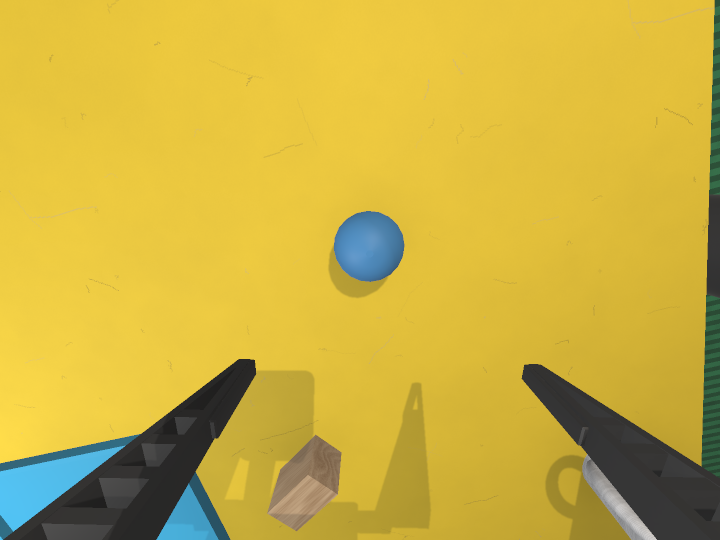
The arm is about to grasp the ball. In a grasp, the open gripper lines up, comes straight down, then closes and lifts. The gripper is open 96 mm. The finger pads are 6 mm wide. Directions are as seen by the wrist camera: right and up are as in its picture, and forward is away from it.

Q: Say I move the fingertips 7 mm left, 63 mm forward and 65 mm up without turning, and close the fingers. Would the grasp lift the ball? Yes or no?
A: No
